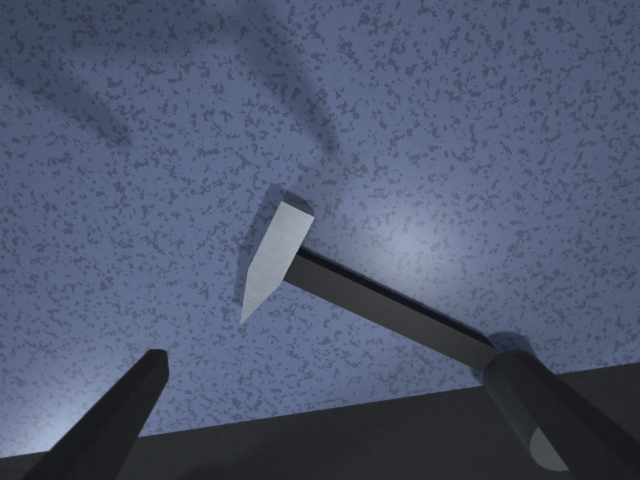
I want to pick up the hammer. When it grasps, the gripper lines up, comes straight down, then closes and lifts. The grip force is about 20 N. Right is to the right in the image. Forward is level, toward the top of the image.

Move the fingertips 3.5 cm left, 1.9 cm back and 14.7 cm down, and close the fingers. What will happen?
It's held firmly, and lifts cleanly.

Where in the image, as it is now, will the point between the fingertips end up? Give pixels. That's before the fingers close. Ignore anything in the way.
(276, 265)
